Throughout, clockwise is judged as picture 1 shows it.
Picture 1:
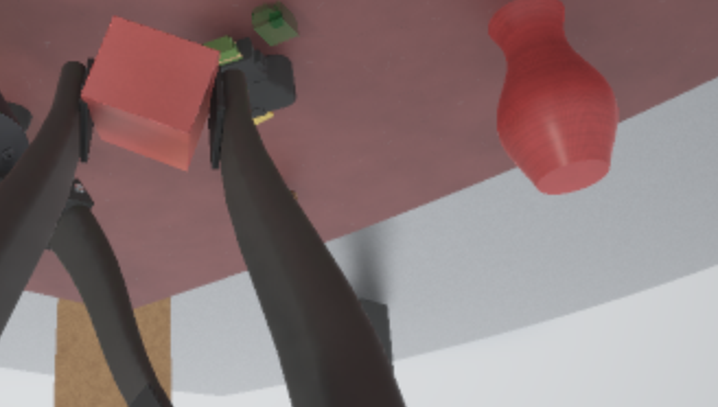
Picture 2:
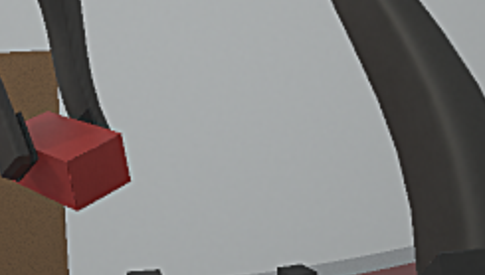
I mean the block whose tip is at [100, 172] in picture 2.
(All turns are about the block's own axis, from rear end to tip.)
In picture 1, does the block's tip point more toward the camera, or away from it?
Away
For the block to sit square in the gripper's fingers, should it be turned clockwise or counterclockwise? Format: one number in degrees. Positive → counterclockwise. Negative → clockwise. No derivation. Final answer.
18.2
